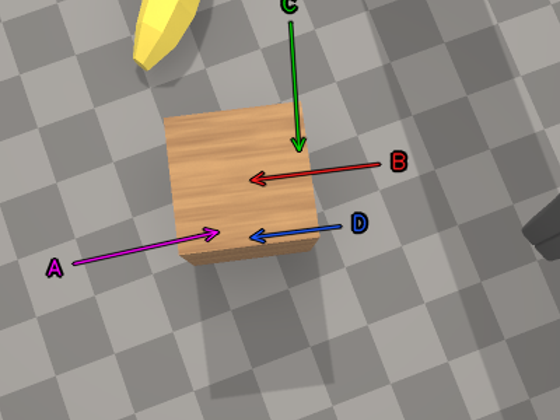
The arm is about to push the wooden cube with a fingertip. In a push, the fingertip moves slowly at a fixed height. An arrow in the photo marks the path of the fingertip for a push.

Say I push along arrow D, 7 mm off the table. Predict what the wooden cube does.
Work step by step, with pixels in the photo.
The push goes from [340, 226] to [252, 237].
In the photo, it goes mostly left.
The center of mass is at [243, 190]. Projected to the push's height, it's at [244, 199].
The push's line passes below the center of mass.
Pushing left, below the center of mass, turns it clockwise.
Answer: It slides, and turns clockwise by about 20° (seen from above).
